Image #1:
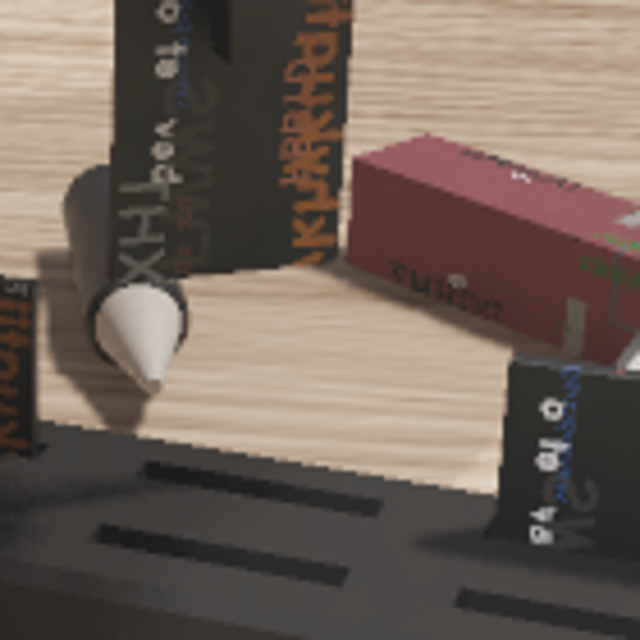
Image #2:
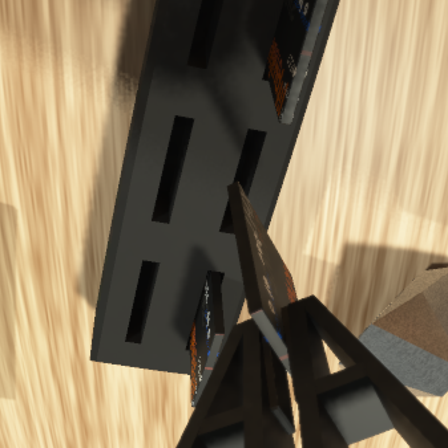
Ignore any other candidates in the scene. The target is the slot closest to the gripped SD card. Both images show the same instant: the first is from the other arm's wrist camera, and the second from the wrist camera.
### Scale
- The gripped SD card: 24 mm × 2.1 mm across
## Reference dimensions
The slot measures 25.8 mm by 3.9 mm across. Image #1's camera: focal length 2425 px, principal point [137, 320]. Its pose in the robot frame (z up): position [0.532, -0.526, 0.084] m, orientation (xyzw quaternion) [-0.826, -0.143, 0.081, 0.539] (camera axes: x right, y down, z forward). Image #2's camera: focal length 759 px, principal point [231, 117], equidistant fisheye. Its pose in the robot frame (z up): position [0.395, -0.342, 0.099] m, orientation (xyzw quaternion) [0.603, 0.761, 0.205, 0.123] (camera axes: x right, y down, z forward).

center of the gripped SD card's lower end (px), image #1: [223, 271]
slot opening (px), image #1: [258, 488]
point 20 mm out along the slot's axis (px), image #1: [266, 311]
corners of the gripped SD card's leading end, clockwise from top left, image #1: [106, 278], [328, 256], [336, 263], [113, 286]
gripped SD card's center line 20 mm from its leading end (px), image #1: [232, 78]
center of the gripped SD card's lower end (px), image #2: [260, 232]
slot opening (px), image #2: [242, 183]
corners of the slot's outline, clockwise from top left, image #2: [248, 128], [267, 131], [236, 234], [218, 231]
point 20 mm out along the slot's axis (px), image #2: [250, 241]
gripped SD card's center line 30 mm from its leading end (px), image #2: [286, 353]
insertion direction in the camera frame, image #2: [-0.06, -0.46, 0.89]
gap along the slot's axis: 23 mm
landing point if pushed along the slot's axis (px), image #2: [249, 164]
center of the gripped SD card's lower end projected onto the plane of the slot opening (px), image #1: [215, 479]

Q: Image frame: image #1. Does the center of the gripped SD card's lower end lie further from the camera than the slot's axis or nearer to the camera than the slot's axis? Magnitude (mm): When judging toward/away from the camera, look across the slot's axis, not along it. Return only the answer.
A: further, 2 mm

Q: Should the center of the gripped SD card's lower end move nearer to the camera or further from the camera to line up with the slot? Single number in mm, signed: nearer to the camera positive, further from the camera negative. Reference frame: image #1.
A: 2

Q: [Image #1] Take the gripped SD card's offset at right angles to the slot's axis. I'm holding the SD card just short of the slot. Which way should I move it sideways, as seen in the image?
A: Right.

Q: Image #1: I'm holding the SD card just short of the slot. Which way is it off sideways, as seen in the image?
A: Left.

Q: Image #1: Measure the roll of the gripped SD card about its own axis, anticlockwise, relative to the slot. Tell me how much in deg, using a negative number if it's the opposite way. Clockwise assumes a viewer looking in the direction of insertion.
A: 39

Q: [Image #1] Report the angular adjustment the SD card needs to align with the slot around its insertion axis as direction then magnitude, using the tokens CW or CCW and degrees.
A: CW 39

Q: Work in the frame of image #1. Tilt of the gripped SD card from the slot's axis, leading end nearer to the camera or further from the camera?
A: nearer

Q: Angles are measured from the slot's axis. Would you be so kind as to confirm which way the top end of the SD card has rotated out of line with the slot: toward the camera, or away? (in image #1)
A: Away

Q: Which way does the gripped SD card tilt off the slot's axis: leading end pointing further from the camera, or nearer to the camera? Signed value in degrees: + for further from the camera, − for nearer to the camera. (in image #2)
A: -1

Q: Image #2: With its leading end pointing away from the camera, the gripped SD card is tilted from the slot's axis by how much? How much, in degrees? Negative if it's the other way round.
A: -1
